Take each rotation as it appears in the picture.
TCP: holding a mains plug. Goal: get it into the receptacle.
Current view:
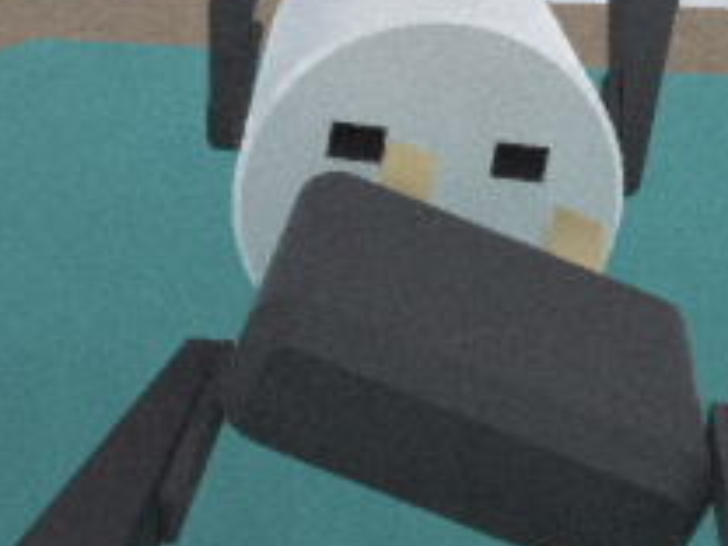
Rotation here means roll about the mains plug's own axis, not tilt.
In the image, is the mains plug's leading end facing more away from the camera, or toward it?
Away
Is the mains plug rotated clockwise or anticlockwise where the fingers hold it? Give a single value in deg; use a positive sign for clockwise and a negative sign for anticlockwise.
17.2
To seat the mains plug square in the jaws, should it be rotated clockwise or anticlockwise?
Anticlockwise
